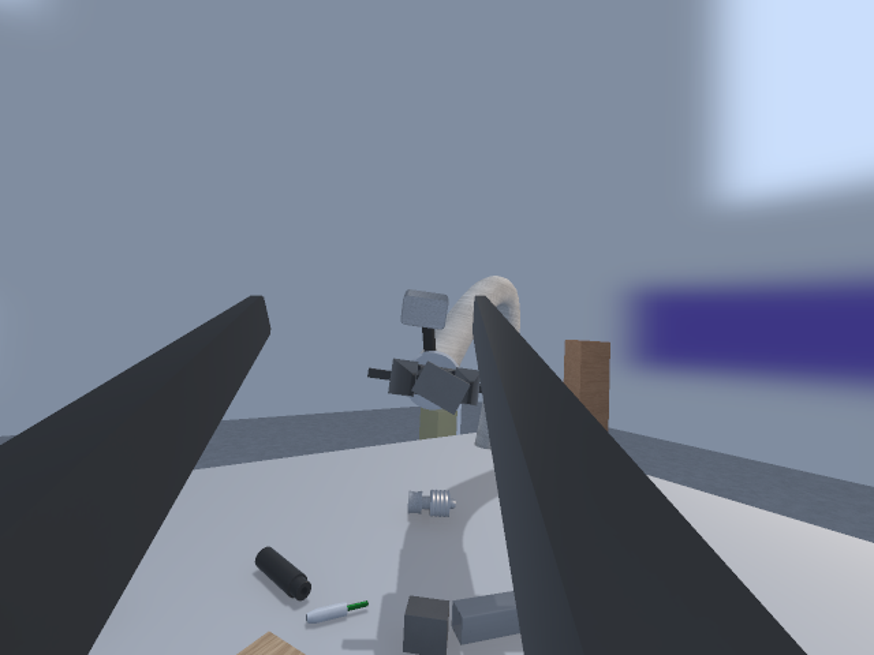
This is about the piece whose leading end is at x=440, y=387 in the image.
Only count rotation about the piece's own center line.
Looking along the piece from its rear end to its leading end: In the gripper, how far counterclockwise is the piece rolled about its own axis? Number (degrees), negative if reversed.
21
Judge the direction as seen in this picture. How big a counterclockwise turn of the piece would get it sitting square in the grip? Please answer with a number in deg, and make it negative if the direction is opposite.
21
